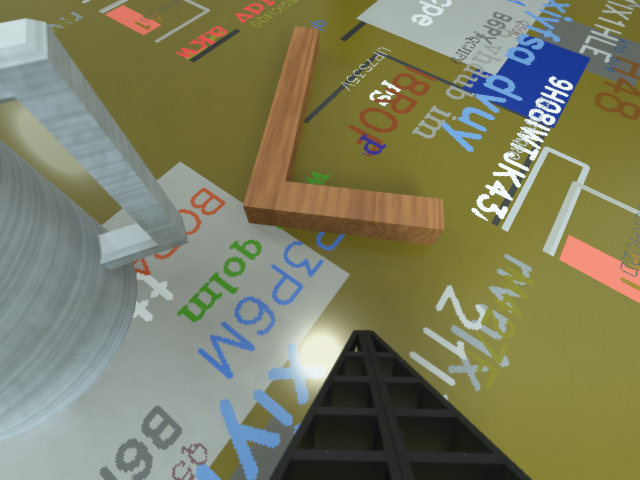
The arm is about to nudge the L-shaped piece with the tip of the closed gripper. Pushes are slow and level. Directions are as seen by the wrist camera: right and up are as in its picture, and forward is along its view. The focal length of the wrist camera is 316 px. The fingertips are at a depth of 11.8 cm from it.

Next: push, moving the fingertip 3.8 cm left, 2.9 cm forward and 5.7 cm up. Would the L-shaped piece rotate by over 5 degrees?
Yes

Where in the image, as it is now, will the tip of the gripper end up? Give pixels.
(272, 194)
